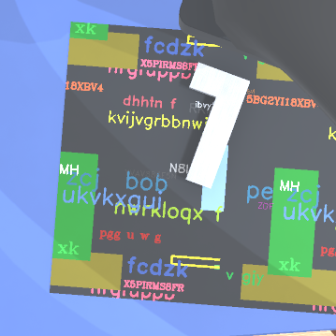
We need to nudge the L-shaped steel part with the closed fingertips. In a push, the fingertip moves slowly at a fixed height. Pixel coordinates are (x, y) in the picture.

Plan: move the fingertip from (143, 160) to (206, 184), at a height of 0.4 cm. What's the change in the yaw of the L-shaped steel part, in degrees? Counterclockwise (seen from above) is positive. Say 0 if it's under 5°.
21
